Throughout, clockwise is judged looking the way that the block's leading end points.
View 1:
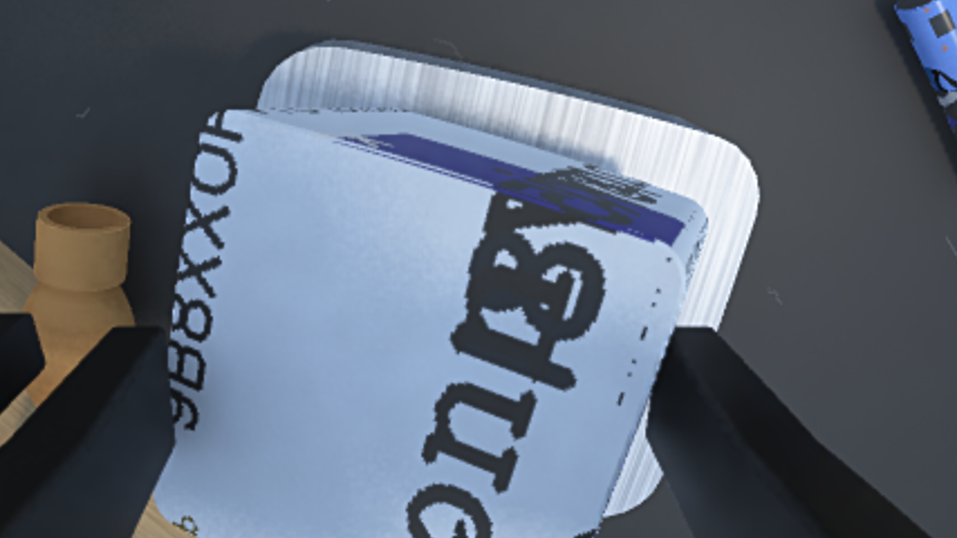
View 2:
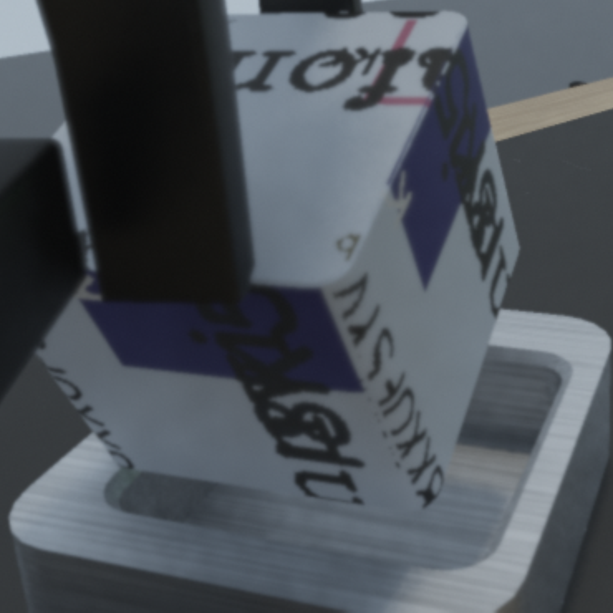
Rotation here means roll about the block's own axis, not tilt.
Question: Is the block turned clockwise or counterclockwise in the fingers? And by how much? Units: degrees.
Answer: Clockwise, 14°
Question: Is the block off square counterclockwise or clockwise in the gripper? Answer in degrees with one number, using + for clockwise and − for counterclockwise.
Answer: 14
